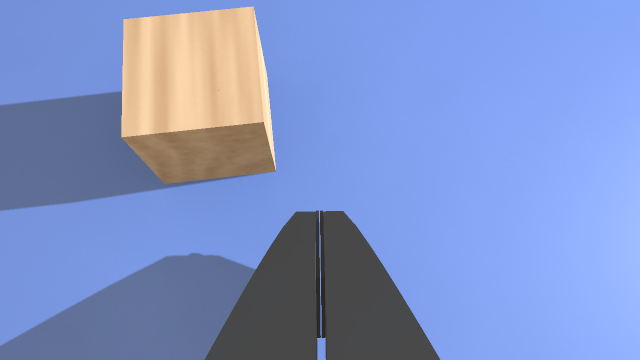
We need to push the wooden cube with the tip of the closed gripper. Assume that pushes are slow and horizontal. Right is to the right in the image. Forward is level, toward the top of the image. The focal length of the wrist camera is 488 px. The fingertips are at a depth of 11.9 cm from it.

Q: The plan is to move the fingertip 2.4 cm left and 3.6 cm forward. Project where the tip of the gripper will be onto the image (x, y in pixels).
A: [229, 108]

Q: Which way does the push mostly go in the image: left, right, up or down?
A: up

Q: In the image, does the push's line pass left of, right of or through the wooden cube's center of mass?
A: Right of it

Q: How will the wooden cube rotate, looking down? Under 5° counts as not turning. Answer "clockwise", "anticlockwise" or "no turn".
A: anticlockwise

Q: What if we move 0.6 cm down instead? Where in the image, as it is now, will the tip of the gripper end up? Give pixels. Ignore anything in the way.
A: [319, 243]

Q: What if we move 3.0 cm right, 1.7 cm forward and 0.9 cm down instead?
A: [429, 184]

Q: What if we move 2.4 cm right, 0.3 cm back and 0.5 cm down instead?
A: [414, 252]

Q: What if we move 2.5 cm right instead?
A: [421, 238]
